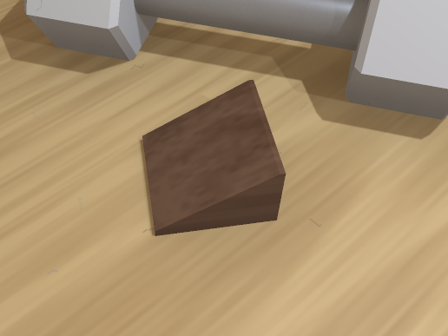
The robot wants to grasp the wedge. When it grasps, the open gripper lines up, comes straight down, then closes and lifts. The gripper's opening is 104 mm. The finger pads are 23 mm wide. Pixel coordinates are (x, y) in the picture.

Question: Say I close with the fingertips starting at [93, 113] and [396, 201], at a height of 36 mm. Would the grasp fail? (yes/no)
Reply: yes
